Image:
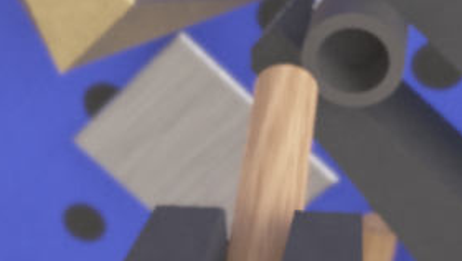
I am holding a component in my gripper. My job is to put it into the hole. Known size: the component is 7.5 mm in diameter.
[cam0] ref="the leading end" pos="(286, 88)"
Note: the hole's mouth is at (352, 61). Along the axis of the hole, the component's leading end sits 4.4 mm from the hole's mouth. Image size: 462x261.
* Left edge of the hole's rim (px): (317, 52)
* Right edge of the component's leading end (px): (316, 94)
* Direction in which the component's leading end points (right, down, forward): [0.13, -0.72, 0.68]
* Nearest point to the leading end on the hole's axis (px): (349, 77)
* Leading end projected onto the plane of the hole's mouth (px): (291, 71)
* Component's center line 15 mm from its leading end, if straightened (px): (267, 152)
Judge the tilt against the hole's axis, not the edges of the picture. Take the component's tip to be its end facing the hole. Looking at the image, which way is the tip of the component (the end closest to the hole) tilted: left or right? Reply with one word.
left
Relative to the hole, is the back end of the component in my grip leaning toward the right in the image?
Yes
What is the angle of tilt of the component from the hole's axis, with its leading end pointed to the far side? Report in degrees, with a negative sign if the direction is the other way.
-13.4
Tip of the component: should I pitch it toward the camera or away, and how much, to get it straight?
Away, 13.4°
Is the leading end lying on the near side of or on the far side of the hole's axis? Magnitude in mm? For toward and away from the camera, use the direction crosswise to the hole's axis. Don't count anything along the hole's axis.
3.4 mm to the far side
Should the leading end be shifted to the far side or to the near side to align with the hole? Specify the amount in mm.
3.4 mm to the near side
